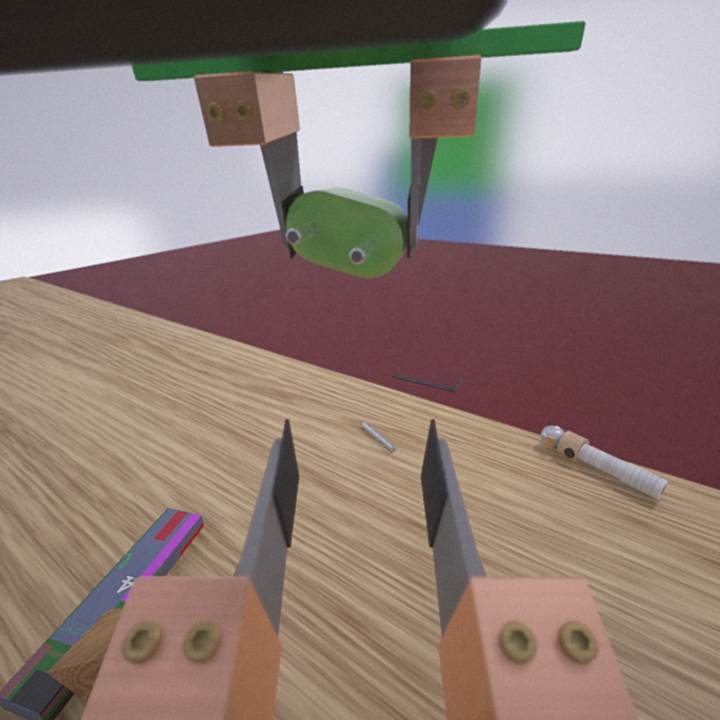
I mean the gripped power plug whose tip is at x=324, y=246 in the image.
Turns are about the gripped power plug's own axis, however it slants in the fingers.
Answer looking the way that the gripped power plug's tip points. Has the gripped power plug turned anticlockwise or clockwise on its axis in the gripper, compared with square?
Anticlockwise
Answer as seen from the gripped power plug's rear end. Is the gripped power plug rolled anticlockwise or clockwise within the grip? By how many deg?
16° anticlockwise
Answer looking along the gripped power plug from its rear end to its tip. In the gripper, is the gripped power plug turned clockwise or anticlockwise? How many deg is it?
16° anticlockwise
